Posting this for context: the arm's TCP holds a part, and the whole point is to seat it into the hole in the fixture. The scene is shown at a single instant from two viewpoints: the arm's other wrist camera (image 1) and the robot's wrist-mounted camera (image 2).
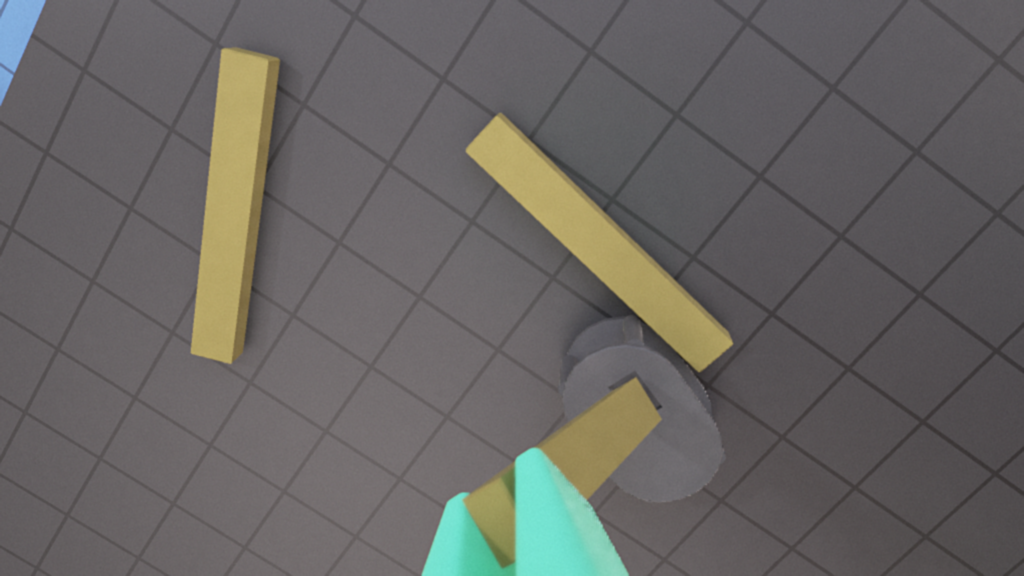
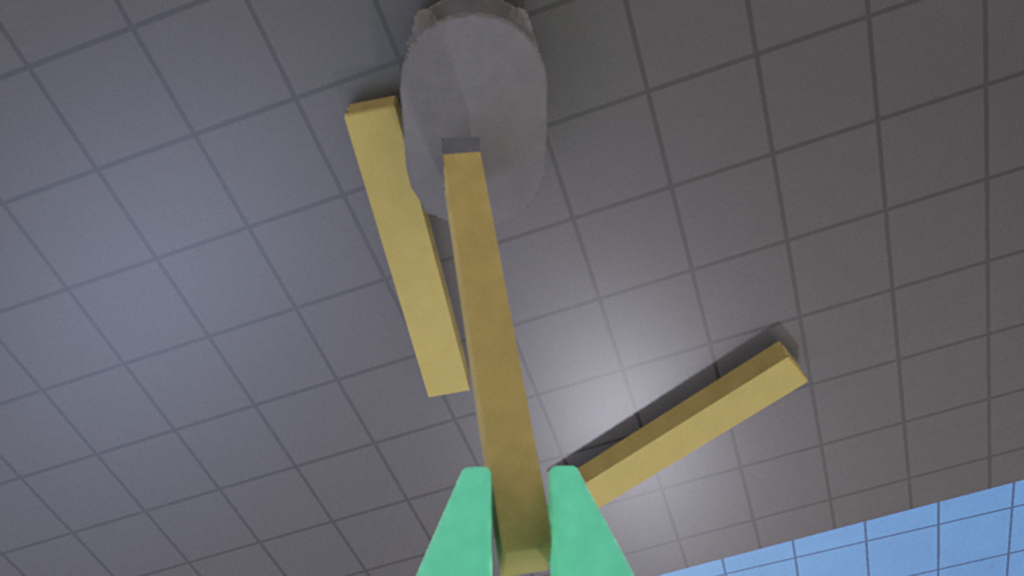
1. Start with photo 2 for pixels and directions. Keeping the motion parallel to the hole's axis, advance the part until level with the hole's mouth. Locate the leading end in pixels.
(461, 164)

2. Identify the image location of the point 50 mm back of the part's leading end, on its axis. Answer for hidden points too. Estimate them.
(492, 357)

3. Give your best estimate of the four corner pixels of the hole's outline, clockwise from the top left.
(442, 137), (479, 137), (481, 189), (444, 190)

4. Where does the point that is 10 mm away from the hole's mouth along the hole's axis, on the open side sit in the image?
(462, 181)

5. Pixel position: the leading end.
(461, 172)

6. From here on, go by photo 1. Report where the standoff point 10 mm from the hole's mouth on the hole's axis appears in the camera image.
(637, 415)

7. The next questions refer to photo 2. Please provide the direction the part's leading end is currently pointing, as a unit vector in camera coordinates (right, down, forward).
[-0.15, -0.79, 0.59]

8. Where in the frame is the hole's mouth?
(461, 164)

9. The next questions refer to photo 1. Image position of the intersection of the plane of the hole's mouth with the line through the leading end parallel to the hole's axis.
(635, 397)

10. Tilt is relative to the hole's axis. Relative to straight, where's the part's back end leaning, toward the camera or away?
It's leaning toward the camera.

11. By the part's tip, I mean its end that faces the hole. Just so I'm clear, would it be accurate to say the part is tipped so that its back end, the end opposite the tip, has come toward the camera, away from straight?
Yes

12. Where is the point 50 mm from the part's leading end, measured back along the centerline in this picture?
(576, 457)

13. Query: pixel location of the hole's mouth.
(635, 397)

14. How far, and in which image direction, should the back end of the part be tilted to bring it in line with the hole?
15.0° to the right

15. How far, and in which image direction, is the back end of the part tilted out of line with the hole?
15.0° to the left

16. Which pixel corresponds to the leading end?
(636, 405)

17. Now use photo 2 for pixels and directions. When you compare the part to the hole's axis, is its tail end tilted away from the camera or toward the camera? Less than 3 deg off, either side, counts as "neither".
away
